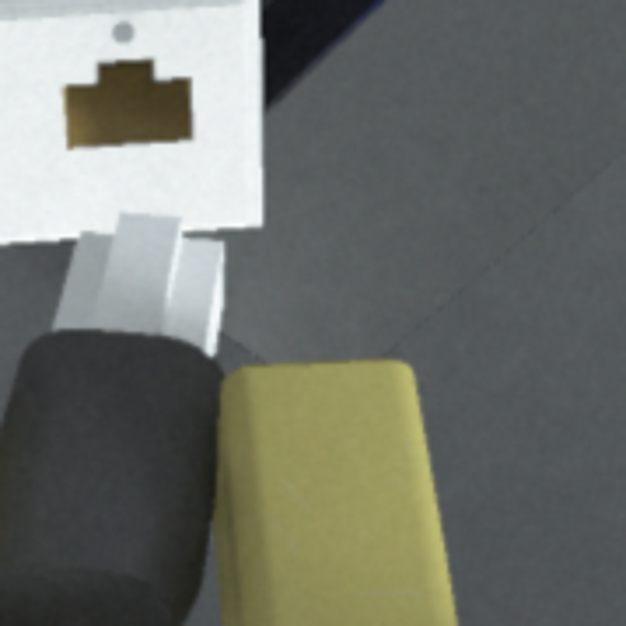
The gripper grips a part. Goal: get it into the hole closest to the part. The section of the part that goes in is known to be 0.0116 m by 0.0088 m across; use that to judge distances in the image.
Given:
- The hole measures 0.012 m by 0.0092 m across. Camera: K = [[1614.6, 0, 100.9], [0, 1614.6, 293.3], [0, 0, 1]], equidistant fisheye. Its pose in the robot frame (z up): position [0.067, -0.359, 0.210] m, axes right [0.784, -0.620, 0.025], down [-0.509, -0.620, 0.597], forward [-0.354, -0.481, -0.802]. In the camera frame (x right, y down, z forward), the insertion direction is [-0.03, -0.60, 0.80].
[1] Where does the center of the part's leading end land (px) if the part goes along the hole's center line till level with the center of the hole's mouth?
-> [140, 125]
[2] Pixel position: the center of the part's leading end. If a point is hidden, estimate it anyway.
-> [152, 265]
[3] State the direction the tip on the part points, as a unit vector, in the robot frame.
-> [0.19, -0.05, -0.98]
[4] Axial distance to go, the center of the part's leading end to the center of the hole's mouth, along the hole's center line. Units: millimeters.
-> 22 mm
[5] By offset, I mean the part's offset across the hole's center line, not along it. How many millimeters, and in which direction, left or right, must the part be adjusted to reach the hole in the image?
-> 1 mm, left
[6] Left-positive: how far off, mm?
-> -1 mm
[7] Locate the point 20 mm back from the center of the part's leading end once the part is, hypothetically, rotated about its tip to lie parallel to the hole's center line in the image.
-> [166, 428]
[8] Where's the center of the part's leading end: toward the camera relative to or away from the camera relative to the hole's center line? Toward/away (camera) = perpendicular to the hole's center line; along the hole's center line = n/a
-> away
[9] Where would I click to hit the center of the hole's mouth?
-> [128, 113]
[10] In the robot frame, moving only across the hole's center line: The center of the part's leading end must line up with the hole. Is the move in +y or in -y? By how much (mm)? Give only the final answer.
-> 2 mm +y
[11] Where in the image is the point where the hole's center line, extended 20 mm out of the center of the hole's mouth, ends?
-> [138, 236]
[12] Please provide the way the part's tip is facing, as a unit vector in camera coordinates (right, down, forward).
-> [0.16, -0.65, 0.74]
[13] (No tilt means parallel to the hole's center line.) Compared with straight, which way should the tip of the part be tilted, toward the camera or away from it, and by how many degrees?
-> Away from the camera, 4°
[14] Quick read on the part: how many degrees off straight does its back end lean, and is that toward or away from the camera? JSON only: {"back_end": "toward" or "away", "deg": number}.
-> {"back_end": "away", "deg": 4}
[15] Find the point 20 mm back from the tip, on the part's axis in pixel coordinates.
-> [114, 441]
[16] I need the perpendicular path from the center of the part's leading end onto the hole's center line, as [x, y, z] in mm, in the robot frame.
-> [0.0, 1.7, 0.0]
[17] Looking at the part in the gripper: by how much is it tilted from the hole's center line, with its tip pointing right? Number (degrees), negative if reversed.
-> 11
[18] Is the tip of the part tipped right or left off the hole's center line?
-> right
